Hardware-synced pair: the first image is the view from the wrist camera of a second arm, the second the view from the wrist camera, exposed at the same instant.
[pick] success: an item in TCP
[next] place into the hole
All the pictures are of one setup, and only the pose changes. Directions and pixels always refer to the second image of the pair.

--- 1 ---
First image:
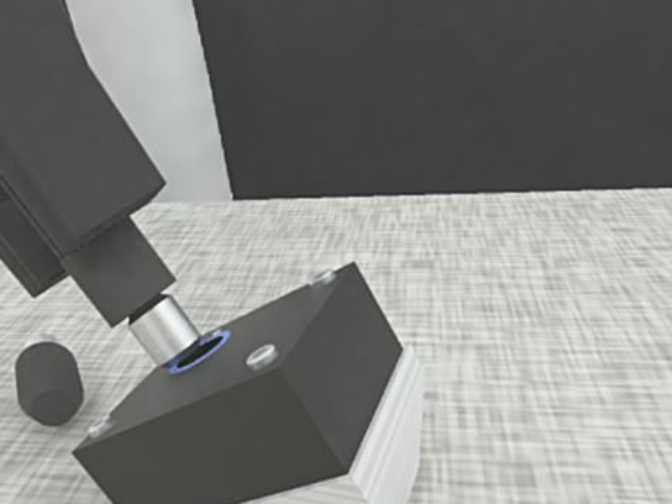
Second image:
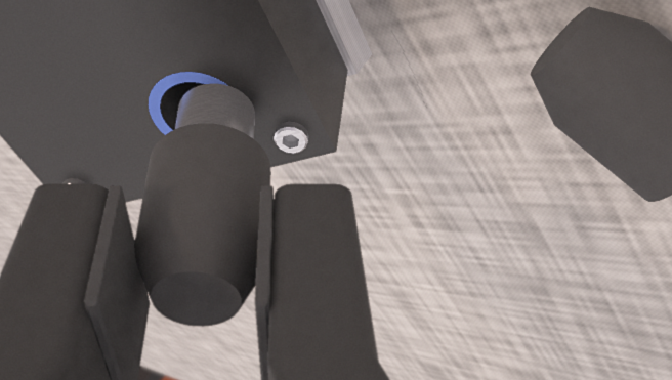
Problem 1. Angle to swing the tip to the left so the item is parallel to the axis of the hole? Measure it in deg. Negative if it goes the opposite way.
-7
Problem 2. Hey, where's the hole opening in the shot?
[197, 112]
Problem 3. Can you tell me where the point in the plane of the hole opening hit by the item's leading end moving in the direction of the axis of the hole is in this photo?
[218, 104]
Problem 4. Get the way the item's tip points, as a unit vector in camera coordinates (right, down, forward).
[0.00, -0.76, 0.65]

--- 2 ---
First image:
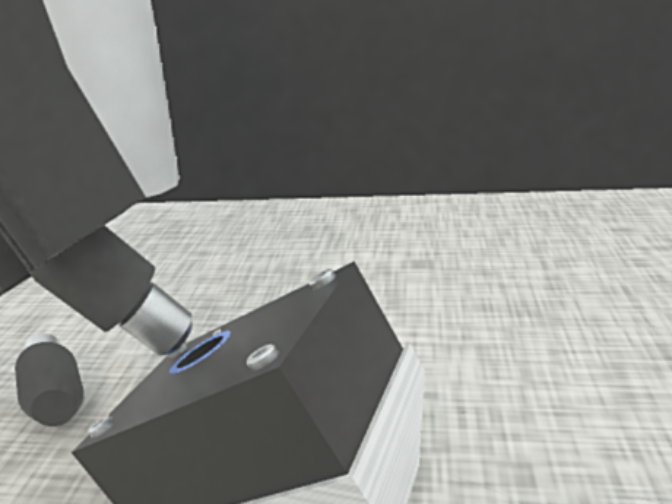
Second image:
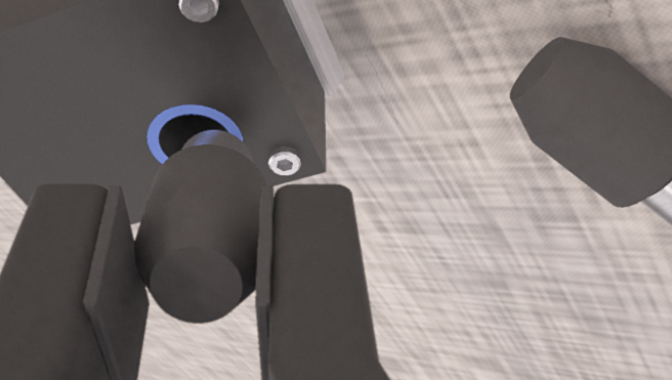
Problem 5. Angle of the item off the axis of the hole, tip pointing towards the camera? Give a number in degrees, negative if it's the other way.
-19
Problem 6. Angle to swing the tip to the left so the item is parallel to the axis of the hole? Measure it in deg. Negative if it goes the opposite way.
+2
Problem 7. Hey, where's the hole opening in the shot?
[195, 142]
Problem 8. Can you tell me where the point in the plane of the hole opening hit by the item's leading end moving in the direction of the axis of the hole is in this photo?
[218, 142]
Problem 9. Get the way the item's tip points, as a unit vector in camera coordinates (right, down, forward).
[-0.03, -0.50, 0.86]
